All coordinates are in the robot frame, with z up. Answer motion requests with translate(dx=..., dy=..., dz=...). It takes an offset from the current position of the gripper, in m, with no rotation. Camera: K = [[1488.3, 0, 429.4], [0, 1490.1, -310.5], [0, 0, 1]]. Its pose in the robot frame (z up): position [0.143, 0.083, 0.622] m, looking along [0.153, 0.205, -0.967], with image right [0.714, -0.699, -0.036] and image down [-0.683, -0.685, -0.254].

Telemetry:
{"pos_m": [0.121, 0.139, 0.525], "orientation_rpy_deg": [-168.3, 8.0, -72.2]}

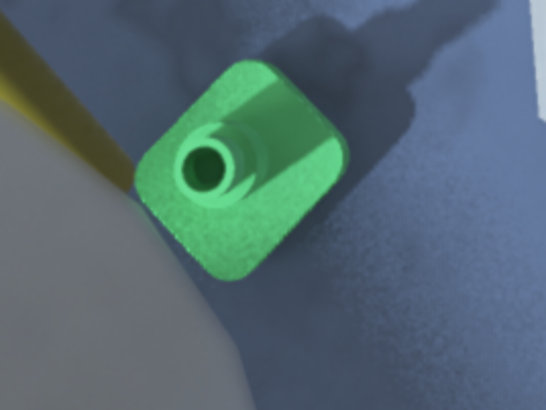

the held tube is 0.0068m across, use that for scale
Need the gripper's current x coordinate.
0.121 m
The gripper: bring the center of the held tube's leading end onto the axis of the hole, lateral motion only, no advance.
translate(dx=0.002, dy=-0.004, dz=0.000)
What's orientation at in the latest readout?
[-168.3, 8.0, -72.2]
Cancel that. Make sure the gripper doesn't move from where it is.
translate(dx=0.000, dy=0.000, dz=0.000)
